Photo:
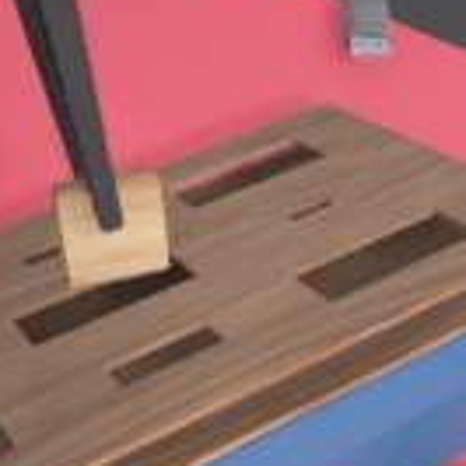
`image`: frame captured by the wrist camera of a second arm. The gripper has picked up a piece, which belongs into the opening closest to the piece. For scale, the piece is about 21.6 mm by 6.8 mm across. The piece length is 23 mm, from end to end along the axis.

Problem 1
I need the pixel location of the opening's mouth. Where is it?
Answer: (164, 353)
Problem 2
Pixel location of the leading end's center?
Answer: (117, 274)
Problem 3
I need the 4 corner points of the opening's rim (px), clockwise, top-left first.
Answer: (101, 366), (203, 320), (226, 339), (121, 388)
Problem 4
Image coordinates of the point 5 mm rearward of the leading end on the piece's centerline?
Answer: (114, 253)
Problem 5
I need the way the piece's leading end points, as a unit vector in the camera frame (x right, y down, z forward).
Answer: [0.05, 0.88, 0.48]
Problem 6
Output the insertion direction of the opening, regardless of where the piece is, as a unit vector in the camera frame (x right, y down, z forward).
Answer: [0.17, 0.85, 0.49]
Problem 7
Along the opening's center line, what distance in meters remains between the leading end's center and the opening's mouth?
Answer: 0.0236 m
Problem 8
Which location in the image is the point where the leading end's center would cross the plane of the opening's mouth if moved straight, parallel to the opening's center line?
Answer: (143, 363)
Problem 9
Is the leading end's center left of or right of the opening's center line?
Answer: left
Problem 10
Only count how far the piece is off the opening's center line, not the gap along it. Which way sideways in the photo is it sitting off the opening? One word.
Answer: left
